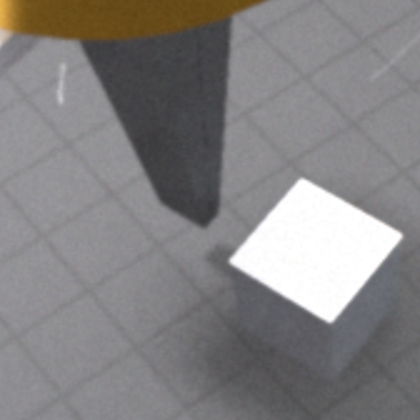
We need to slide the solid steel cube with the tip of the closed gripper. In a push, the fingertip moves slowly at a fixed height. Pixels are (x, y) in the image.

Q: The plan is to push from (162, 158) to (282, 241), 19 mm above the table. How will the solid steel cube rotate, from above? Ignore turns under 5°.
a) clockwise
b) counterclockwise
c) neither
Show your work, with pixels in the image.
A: In the image, it goes mostly right.
The center of mass is at (317, 281). Projected to the push's height, it's at (316, 261).
The push's line passes through the center of mass.
Pushing right, through the center of mass, slides it with almost no turn.
Answer: c
